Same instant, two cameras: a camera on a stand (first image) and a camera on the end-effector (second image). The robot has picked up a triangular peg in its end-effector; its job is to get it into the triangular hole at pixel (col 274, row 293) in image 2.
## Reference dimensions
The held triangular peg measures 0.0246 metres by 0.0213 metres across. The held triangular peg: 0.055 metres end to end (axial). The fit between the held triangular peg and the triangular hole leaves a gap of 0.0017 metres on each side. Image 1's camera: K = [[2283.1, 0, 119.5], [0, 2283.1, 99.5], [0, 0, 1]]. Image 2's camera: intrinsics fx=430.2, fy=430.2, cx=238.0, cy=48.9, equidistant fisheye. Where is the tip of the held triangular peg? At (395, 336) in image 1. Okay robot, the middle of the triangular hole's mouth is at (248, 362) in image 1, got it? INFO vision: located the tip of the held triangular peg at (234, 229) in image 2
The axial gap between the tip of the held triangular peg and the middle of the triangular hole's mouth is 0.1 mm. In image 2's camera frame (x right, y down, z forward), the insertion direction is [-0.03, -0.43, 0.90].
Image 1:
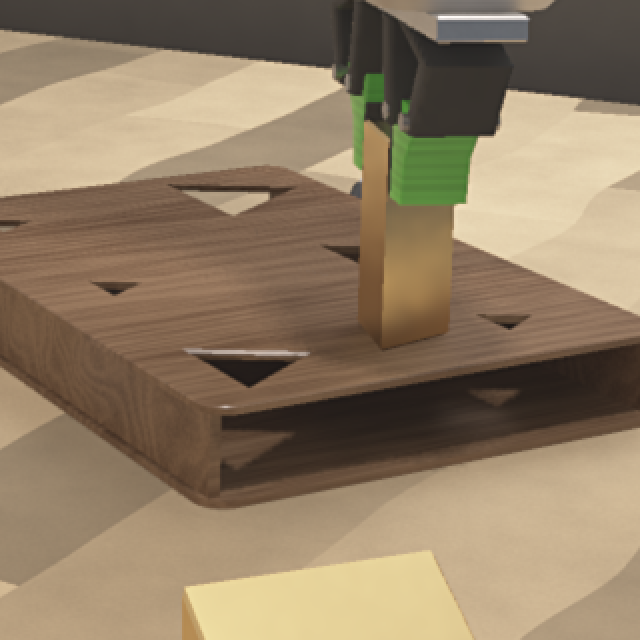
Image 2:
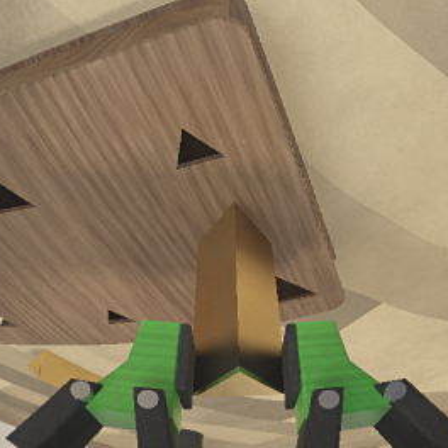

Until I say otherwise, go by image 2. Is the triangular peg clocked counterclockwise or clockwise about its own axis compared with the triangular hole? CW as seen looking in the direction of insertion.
Clockwise
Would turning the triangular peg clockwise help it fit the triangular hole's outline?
No.
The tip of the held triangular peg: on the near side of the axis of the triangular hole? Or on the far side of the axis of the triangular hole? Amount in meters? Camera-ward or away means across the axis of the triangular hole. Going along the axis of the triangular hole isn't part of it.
Near side, 0.0430 m
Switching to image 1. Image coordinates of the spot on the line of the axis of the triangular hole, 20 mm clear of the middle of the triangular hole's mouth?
(249, 285)
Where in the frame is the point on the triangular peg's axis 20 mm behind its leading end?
(398, 262)
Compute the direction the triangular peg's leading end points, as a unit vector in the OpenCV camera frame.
[-0.01, 0.98, 0.21]
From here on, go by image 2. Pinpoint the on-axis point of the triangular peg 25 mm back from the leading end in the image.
(236, 292)
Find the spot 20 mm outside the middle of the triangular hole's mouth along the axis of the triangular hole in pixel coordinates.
(279, 337)
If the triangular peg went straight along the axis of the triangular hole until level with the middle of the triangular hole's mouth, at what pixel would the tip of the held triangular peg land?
(234, 228)
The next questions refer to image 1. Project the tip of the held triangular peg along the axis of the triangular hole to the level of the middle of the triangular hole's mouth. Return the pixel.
(395, 337)
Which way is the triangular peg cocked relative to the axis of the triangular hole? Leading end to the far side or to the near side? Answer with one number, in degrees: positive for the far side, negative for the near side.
0
